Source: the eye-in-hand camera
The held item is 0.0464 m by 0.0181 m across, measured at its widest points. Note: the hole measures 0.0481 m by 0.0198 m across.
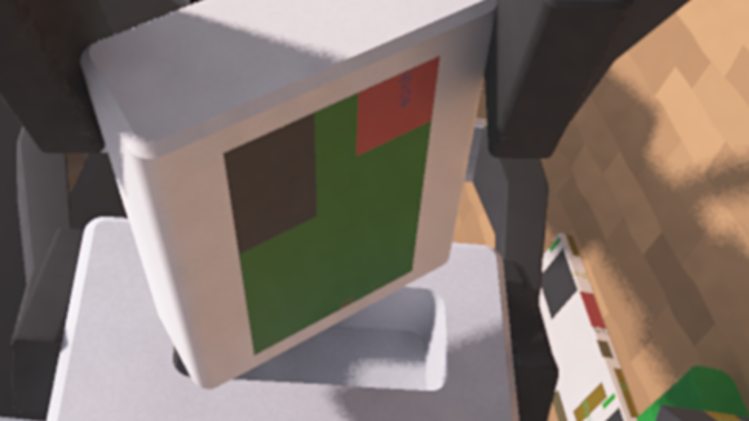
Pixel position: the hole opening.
(314, 330)

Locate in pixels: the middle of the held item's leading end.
(307, 282)

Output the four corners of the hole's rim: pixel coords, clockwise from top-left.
(183, 271), (443, 289), (449, 391), (170, 376)

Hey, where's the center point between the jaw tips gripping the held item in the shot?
(299, 98)

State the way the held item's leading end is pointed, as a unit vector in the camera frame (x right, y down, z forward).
[-0.03, 0.61, 0.79]

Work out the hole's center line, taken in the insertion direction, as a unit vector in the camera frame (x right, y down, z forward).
[-0.16, 0.60, 0.79]

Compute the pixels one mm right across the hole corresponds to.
5.6

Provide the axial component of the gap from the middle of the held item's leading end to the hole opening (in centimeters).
1.72

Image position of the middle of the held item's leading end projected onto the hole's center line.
(325, 284)

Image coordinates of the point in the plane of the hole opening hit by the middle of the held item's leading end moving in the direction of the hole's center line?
(297, 328)

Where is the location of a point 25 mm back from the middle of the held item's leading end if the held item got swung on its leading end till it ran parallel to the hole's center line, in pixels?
(325, 200)

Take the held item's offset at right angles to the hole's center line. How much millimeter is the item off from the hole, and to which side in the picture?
2.9 mm to the left

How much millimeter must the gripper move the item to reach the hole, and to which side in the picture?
2.9 mm to the right

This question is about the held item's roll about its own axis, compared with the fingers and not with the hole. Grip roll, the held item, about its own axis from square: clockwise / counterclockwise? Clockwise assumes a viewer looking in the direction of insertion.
counterclockwise

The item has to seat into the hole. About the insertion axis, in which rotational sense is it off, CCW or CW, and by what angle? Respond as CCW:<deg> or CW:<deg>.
CCW:31

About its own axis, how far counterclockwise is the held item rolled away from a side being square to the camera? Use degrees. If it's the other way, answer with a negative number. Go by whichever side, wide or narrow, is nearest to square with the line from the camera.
27
